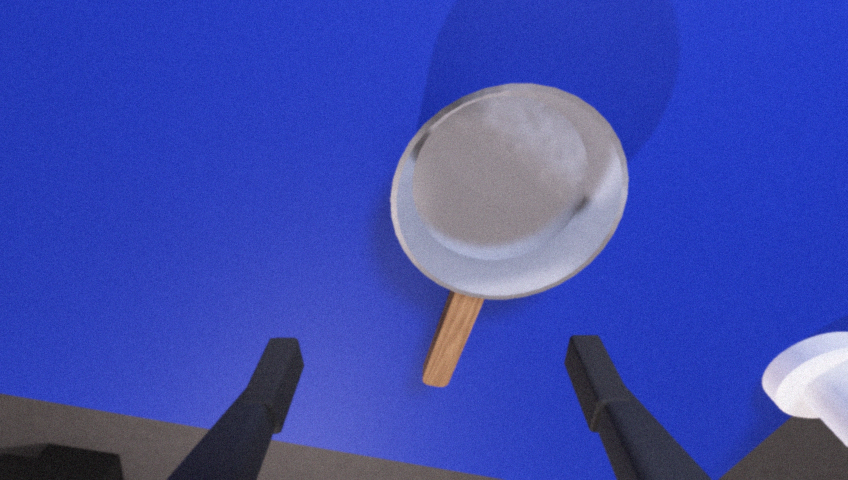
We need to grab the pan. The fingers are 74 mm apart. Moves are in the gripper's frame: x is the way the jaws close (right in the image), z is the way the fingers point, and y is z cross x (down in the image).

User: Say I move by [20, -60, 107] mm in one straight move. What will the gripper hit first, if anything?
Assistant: Nothing

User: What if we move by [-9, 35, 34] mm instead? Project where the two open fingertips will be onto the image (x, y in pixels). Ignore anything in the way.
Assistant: [317, 352] and [502, 351]
